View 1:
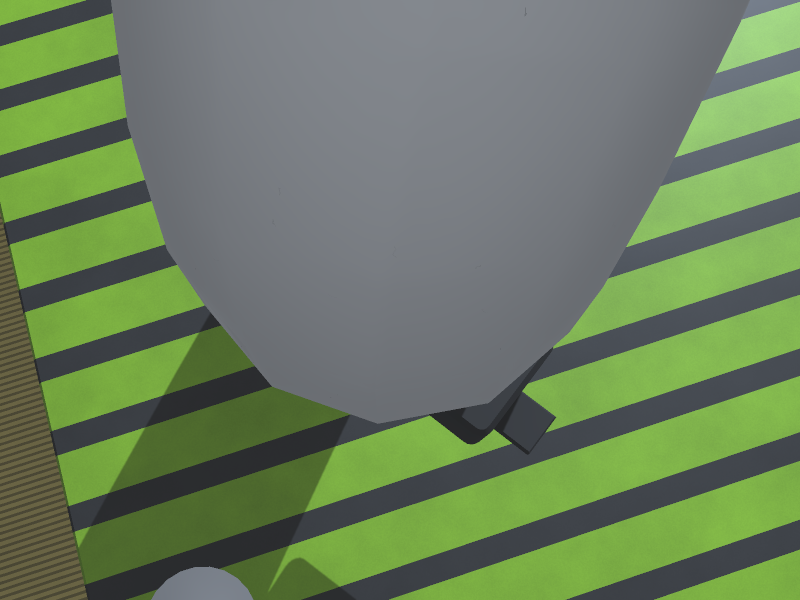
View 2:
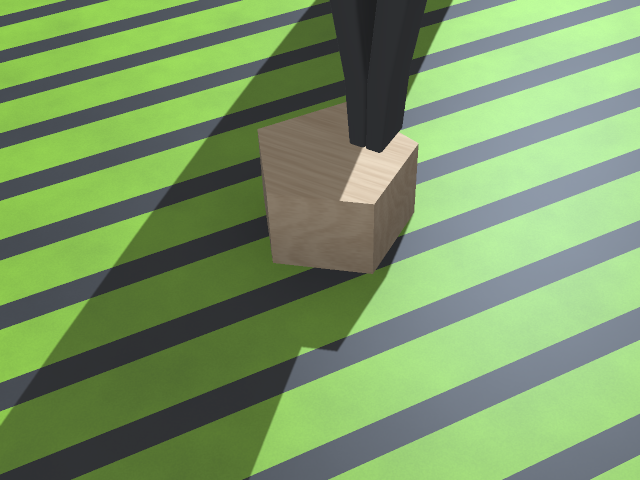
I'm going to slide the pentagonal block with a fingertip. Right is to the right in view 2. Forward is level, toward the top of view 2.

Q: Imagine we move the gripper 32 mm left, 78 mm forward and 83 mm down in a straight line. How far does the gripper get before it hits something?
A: About 90 mm
